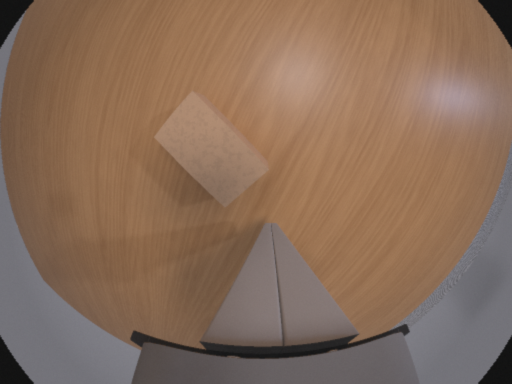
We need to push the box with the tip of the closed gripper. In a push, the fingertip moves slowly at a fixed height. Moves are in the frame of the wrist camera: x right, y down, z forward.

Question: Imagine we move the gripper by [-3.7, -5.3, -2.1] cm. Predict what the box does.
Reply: It slides along with almost no turn.

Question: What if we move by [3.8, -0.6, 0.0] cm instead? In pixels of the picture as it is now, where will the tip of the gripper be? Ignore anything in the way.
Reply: [316, 222]

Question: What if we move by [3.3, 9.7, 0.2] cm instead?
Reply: [301, 321]
